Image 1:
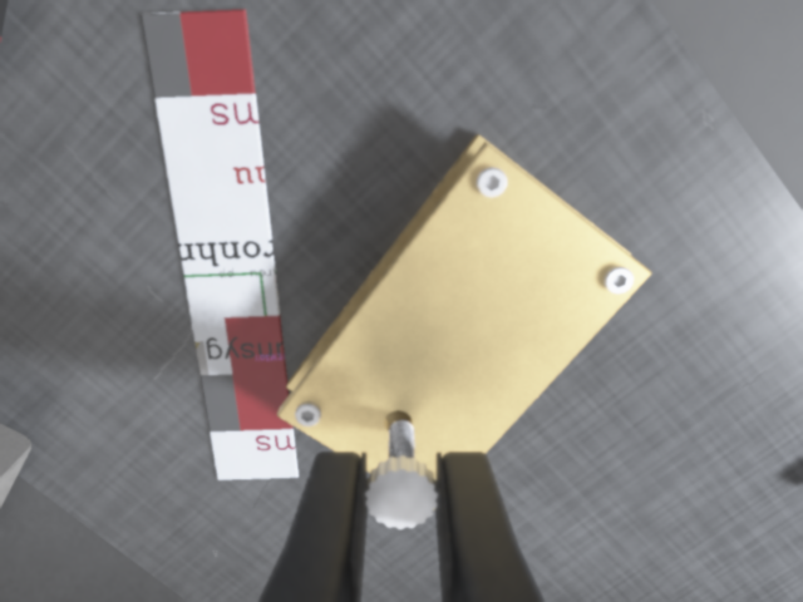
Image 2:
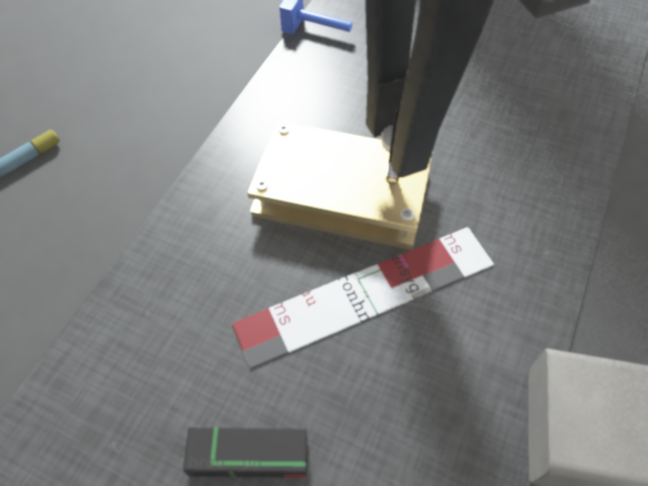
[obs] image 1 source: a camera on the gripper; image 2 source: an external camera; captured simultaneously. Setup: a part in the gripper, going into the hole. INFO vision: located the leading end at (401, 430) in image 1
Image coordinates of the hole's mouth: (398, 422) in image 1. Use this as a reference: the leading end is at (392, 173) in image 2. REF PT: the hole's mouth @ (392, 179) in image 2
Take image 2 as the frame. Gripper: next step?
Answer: Move the part 0.7 mm closer to the camera. Then push it straight in.
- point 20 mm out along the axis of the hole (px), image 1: (397, 472)
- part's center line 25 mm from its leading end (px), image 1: (401, 498)
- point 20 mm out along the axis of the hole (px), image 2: (396, 151)
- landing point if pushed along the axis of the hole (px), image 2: (391, 177)
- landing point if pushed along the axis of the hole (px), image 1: (401, 423)
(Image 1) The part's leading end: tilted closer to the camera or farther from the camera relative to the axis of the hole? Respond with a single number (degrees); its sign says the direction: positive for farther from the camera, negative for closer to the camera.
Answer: 0.0
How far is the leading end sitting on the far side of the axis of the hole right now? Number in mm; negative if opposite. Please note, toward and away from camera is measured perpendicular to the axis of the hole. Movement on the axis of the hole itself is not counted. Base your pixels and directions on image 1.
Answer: 0.1
